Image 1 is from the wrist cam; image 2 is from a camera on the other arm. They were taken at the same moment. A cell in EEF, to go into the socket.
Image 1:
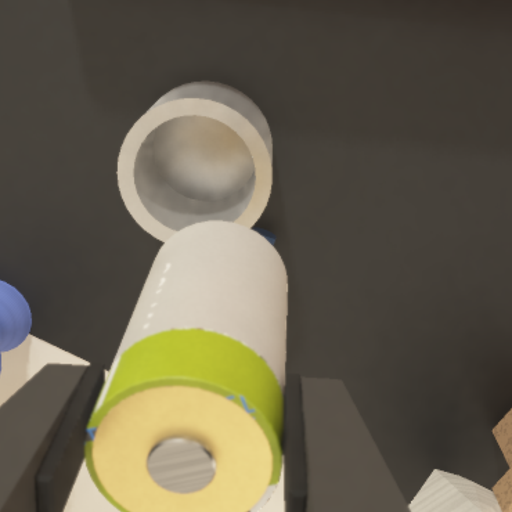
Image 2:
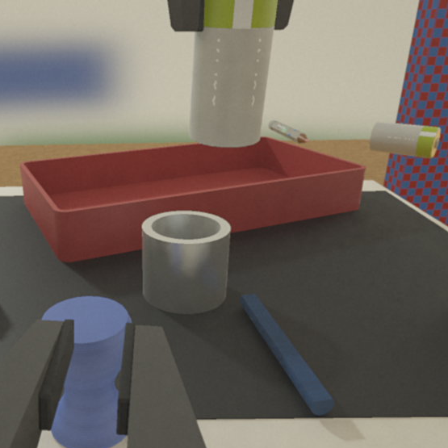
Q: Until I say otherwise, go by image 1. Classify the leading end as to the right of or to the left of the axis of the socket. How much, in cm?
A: Right, 1.11 cm
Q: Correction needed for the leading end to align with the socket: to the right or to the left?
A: Left
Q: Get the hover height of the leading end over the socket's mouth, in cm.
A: 3.76 cm
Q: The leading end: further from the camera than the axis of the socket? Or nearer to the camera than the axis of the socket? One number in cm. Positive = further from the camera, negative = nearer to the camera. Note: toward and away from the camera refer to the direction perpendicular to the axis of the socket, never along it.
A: 0.85
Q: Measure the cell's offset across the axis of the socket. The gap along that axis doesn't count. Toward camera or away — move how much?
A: 8.5 mm toward the camera.
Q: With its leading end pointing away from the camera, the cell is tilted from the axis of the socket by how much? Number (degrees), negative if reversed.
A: -6
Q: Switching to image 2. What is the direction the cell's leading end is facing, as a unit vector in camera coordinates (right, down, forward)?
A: [0.00, 0.87, 0.49]
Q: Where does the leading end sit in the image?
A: (223, 137)
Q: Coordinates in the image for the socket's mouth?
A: (185, 226)
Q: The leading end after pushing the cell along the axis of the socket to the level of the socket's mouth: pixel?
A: (218, 231)
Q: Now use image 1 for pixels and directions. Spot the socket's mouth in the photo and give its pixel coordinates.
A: (194, 176)
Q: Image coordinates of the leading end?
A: (219, 282)
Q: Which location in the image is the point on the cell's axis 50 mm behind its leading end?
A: (182, 461)
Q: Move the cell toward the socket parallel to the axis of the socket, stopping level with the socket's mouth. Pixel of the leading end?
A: (230, 222)
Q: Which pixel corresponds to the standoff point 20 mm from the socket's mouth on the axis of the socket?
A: (184, 200)
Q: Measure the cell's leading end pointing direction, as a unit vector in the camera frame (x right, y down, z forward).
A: [0.05, -0.42, 0.91]
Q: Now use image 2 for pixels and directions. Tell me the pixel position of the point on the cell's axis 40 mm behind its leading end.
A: (234, 18)
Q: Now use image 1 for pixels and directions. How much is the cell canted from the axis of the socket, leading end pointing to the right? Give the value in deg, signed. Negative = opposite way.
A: 0
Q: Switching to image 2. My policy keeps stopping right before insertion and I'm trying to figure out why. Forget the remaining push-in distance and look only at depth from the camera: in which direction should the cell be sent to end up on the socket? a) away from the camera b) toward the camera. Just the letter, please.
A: a
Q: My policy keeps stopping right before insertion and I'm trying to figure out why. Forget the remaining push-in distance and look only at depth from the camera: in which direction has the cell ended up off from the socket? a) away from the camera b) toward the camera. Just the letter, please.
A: b
